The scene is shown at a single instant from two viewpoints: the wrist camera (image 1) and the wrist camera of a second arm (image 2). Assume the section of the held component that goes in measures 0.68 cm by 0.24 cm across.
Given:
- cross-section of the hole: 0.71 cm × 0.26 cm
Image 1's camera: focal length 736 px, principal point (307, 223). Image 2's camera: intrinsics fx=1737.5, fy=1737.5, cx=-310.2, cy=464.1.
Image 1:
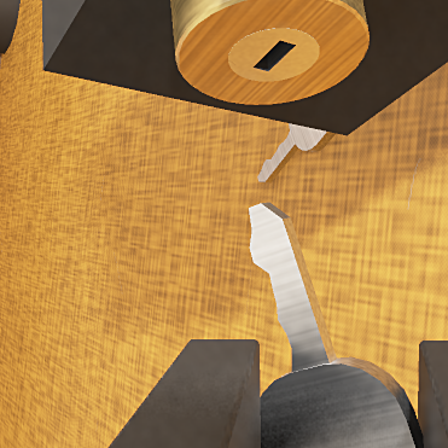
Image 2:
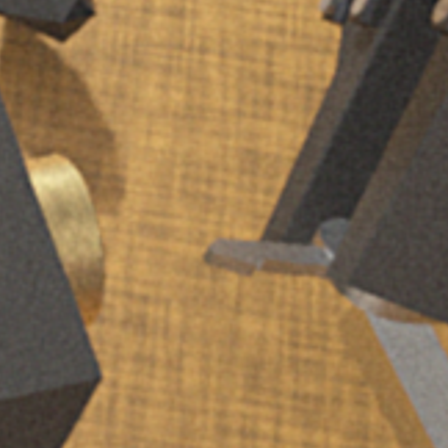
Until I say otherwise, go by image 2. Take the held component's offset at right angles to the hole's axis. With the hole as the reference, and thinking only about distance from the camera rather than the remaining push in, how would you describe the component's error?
Closer to the camera than the target
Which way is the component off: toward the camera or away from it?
Toward the camera, 3.6 mm.
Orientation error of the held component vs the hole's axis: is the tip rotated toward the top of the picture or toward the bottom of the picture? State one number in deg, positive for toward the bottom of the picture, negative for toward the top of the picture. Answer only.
-14
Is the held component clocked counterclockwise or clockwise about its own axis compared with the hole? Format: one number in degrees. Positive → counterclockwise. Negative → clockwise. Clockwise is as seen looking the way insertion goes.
-23
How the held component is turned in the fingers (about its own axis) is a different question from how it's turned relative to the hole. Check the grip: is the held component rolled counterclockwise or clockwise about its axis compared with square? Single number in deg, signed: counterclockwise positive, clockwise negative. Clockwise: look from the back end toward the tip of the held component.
25
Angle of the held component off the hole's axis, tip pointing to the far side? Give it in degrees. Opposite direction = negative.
-14
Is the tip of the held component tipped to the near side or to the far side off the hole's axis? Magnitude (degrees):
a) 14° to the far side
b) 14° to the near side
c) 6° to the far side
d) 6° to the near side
b
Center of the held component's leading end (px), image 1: (259, 205)
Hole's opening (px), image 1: (274, 56)
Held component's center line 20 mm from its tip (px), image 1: (305, 345)
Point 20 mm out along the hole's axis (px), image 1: (292, 187)
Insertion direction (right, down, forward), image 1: [-0.14, -0.93, 0.35]
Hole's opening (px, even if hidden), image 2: (71, 241)
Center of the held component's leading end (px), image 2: (207, 255)
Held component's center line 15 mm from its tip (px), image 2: (288, 262)
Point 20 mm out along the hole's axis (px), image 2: (193, 216)
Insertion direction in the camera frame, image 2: [-0.97, 0.21, -0.11]
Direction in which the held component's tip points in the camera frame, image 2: [-0.94, -0.03, -0.35]
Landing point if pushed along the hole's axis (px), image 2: (87, 281)
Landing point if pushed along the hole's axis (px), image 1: (243, 82)
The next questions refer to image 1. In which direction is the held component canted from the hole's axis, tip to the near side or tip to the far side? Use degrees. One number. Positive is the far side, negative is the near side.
-17
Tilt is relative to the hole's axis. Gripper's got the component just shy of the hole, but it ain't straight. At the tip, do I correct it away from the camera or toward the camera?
Away
